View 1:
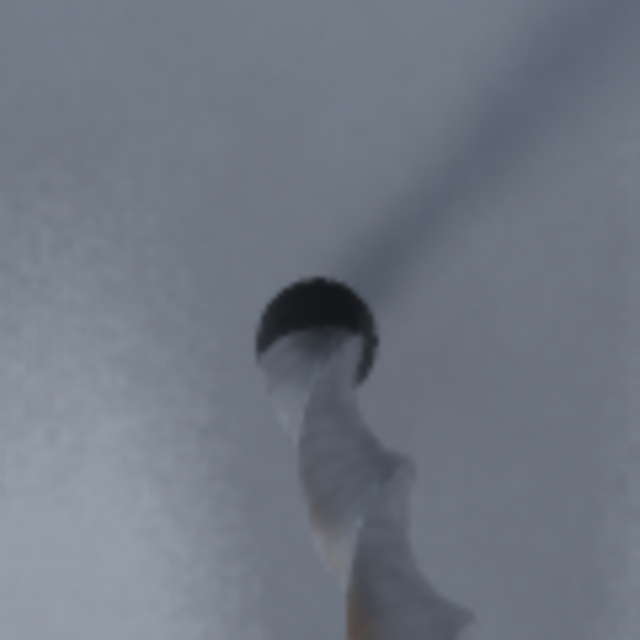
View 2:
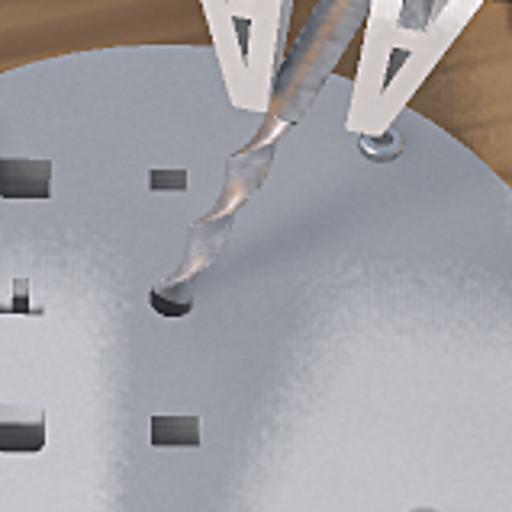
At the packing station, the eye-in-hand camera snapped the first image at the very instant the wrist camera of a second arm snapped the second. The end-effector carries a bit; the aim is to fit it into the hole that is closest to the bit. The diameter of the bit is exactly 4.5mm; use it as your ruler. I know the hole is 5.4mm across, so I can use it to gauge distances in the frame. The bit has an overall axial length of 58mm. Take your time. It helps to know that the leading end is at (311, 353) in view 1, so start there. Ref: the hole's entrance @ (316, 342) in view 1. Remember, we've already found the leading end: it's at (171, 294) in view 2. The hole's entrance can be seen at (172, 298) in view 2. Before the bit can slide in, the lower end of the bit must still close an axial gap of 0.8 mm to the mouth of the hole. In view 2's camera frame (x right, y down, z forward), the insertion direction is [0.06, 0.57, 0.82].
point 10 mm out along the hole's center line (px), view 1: (287, 482)
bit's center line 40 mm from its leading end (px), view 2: (317, 49)
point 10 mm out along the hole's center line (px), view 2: (178, 244)
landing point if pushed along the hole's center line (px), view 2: (171, 298)
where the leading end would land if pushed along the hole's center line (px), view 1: (313, 343)
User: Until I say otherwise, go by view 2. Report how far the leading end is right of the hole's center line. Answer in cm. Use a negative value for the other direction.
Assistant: -0.01
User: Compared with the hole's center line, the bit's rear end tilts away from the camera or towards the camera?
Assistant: away
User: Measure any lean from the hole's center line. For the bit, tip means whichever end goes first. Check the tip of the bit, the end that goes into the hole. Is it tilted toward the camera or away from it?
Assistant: Toward the camera
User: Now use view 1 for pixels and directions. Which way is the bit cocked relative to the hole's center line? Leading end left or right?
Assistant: left
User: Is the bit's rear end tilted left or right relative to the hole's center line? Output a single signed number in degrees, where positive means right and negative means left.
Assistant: +14
